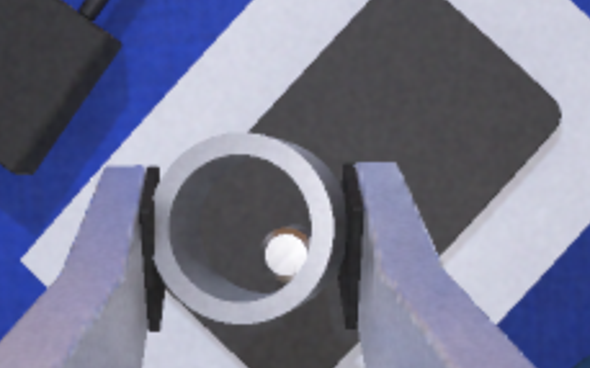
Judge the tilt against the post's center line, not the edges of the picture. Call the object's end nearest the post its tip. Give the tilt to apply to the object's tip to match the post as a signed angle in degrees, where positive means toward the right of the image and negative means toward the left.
-7.5°
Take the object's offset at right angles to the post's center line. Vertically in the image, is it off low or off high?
High
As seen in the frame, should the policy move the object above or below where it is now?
Below
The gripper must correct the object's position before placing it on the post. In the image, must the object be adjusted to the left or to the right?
To the right
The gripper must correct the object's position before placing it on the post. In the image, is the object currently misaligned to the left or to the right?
To the left
